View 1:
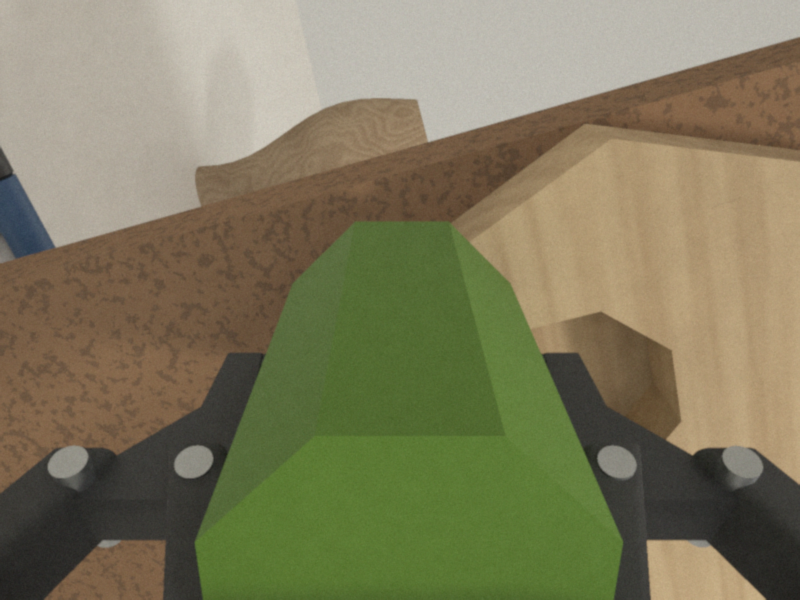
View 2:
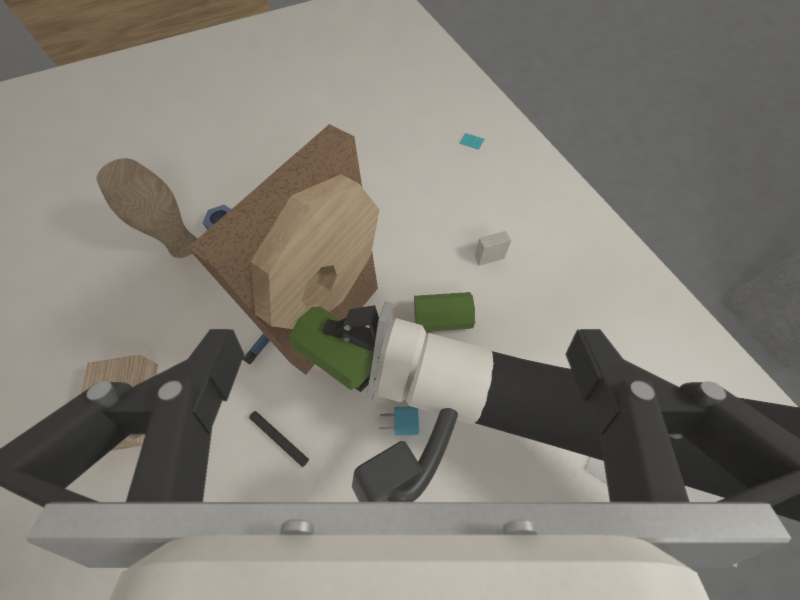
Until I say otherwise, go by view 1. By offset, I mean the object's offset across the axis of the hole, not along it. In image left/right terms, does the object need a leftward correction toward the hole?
No
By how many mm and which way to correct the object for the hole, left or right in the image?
27.0 mm right
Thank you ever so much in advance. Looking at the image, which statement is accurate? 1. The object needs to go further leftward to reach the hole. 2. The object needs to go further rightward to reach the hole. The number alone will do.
2
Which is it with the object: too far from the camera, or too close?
Too close to the camera, 27.7 mm.
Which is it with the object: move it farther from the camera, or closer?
Move it farther from the camera, 27.7 mm.
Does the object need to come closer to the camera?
No.
